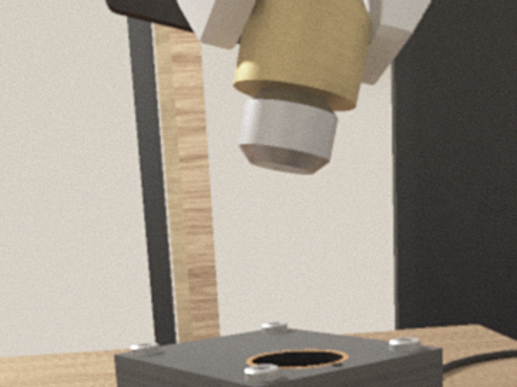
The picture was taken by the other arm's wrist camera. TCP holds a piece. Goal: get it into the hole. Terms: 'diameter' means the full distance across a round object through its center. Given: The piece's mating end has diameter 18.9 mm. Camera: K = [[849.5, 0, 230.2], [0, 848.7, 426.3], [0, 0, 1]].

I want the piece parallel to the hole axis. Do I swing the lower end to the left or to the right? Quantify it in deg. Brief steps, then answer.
Lower end at [281, 168]
30 mm back along its center line: [309, 11]
If it were straight, that would be at [273, 7]
The difference has a component of 35.9 px to the right
At about 5.16 px/mm, that's 35.9 / 5.16 = 7.0 mm
Its upper end leans asin(7.0 / 30) = 13° that way, so its lower end points to the left
Answer: 13° right
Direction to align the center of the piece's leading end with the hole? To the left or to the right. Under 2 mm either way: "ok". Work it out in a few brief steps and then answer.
Lower end at [281, 168], hole at [297, 358]
Gap along the axis ≈ 38.6 mm
Pushed straight in, it lands at [289, 355]
Its miss has a component of 7.1 px to the left
Scale that way ≈ 4.73 px/mm
Offset = 7.1 / 4.73 = 1.5 mm
Answer: ok
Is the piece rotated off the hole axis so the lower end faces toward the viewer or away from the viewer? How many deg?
4° toward
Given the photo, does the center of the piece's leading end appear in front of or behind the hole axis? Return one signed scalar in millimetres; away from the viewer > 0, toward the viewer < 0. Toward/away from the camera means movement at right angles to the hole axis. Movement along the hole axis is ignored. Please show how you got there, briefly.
Lower end at [281, 168], hole at [297, 358]
Gap along the axis ≈ 38.6 mm
Pushed straight in, it lands at [289, 355]
Its miss has a component of 3.3 px away from the viewer
Scale that way ≈ 0.85 px/mm
Offset = 3.3 / 0.85 = 3.9 mm
Answer: +3.9
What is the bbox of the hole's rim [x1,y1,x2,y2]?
[251, 350, 343, 367]
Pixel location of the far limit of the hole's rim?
[296, 350]
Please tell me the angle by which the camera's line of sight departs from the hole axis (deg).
80
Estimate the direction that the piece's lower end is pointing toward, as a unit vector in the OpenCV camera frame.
[-0.17, 0.97, 0.20]
